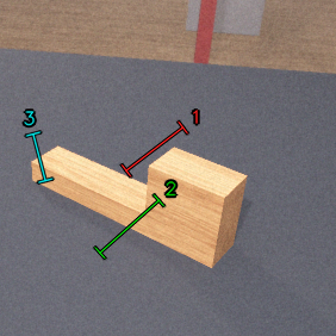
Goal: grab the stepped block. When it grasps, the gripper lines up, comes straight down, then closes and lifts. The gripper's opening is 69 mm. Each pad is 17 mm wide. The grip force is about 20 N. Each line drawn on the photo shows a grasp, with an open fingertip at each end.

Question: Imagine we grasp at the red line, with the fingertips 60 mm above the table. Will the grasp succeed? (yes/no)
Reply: no
